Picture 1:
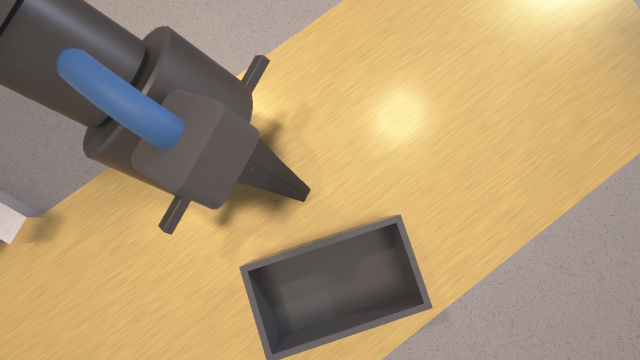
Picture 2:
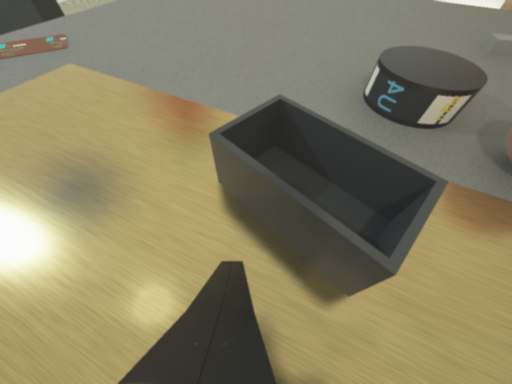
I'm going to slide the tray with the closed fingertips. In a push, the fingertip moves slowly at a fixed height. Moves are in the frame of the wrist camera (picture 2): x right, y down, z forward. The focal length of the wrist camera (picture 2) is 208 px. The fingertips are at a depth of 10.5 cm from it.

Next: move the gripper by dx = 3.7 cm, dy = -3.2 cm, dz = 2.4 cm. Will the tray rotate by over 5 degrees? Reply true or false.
false

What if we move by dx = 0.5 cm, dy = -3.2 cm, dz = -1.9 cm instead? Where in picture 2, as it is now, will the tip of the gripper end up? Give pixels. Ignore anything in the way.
[238, 204]
